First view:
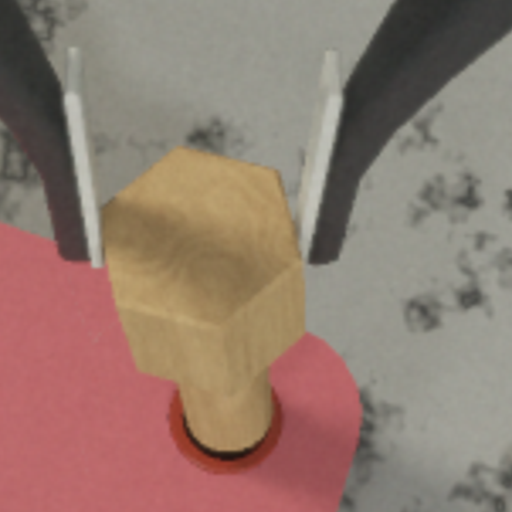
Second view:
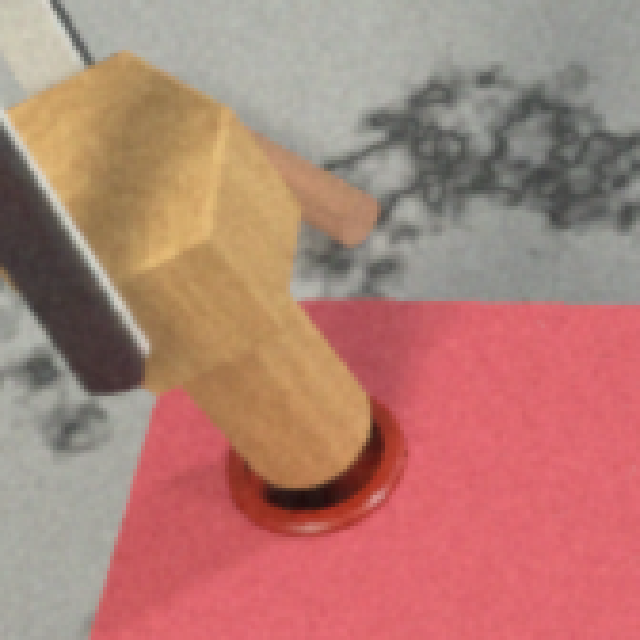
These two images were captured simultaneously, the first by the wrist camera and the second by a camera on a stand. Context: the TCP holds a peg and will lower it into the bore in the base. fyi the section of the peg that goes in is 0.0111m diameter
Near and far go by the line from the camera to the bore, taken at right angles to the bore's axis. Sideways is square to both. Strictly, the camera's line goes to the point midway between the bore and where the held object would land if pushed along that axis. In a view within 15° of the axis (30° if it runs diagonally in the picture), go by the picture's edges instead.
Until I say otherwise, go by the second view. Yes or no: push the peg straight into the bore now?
No. Swing the peg's top 10° right and 10° to the far side, pivoting on its bottom. Then guide it straight in.
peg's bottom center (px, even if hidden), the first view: (229, 414)
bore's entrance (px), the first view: (226, 416)
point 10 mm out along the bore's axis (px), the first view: (237, 399)
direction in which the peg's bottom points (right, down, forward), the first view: [0.09, 0.34, 0.94]
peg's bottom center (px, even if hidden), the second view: (310, 431)
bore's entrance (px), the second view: (314, 454)
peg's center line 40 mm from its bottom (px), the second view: (134, 216)
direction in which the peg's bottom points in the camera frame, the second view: [0.16, 0.44, 0.88]
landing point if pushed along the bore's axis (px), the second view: (318, 454)
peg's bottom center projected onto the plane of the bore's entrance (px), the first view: (226, 419)

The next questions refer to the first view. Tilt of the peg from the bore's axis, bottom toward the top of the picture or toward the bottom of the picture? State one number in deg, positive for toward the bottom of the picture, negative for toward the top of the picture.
+9

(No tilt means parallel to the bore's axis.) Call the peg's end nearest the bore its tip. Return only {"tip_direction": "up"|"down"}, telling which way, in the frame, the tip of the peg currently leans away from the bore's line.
{"tip_direction": "down"}
